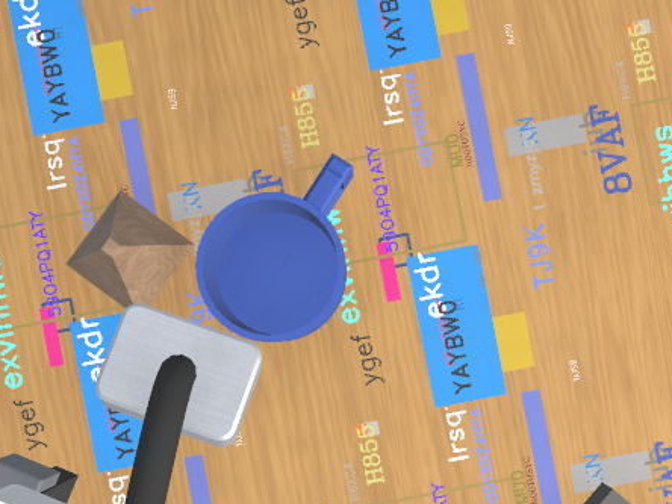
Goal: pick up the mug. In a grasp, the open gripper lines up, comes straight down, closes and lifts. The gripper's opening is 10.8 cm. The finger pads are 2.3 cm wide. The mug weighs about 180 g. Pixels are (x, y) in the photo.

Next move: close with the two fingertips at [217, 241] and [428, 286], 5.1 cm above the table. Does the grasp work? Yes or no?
No
